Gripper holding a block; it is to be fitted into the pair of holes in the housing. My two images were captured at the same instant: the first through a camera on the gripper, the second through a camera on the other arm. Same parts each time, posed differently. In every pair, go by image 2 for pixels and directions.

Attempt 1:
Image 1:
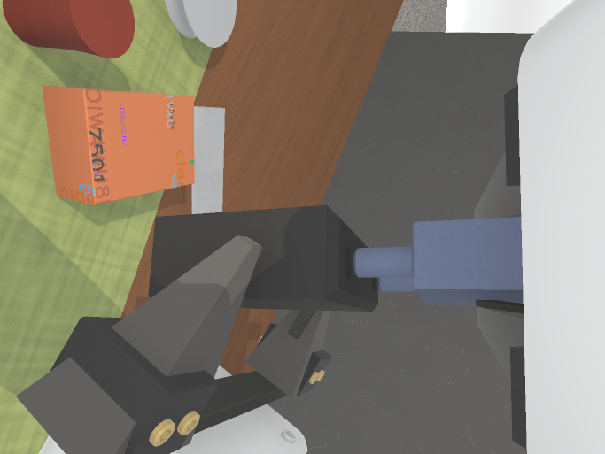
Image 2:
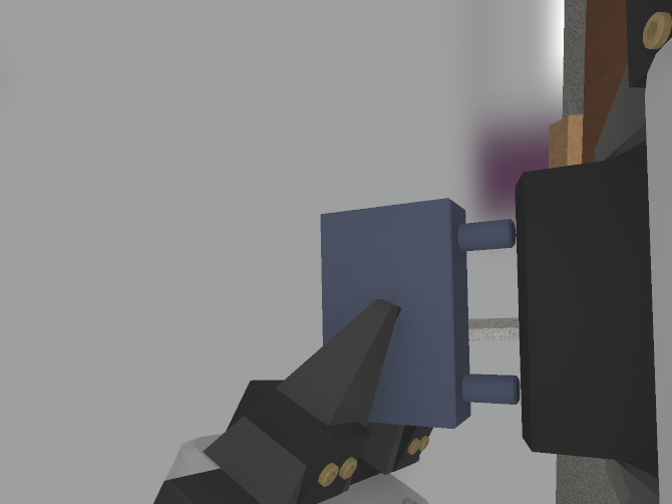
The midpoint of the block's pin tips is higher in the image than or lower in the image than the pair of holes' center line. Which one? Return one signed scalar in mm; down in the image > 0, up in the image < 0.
+0.1

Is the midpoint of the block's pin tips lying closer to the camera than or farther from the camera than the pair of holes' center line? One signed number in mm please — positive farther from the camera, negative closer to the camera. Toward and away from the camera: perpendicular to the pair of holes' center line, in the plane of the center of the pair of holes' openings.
+0.1

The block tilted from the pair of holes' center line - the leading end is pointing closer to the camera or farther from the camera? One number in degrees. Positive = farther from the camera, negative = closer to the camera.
0

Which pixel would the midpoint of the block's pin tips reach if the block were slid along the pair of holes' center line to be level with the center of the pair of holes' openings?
(523, 311)

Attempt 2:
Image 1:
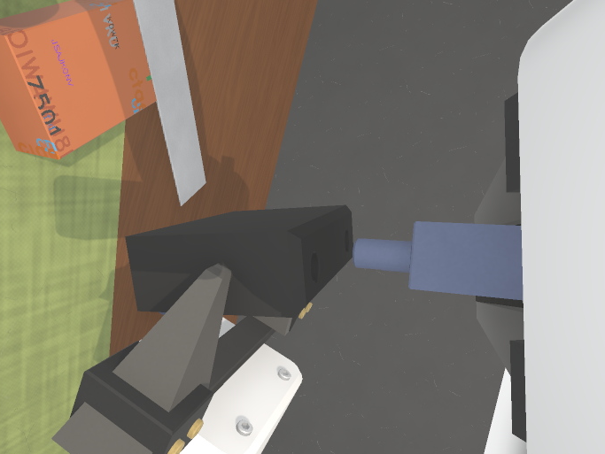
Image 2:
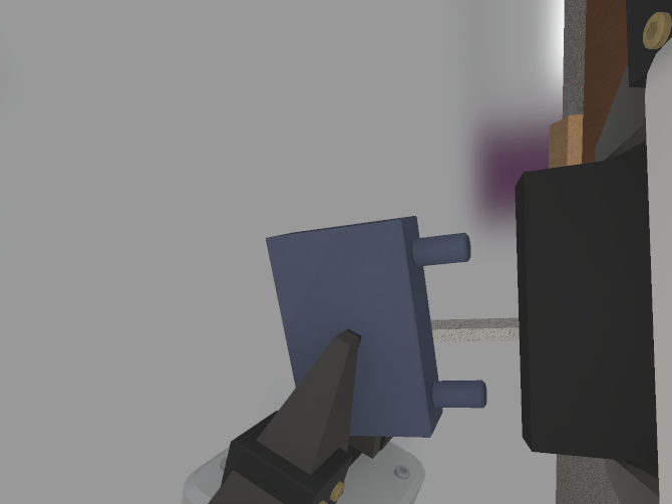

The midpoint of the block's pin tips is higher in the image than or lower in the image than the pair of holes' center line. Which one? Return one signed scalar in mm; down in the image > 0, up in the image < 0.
+2.8

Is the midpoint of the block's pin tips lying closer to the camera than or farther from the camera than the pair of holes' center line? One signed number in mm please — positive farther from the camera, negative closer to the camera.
-0.8

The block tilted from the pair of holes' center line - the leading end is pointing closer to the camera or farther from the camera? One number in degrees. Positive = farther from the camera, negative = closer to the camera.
+5

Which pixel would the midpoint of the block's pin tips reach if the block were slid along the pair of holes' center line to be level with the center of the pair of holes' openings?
(523, 322)
